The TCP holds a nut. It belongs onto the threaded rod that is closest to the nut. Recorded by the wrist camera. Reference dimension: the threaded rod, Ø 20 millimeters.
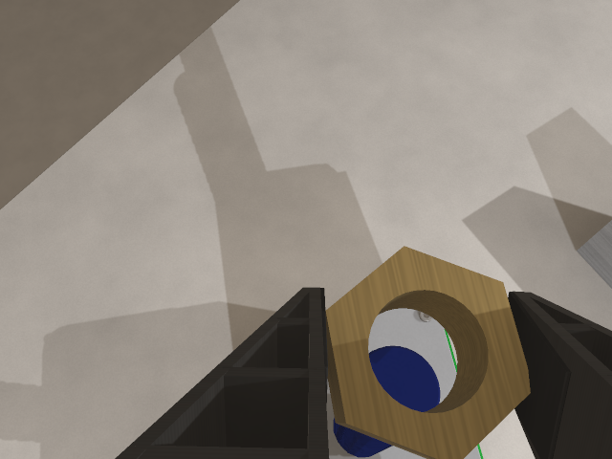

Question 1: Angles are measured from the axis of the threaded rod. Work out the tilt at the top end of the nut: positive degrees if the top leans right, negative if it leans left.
+3°

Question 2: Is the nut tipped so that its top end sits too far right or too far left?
right

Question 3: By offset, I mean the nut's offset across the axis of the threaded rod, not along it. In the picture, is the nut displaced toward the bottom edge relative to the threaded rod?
No

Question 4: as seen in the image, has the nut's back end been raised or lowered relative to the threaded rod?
it's been lowered.

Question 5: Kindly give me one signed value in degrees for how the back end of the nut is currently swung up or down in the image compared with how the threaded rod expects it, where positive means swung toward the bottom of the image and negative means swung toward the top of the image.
+6°
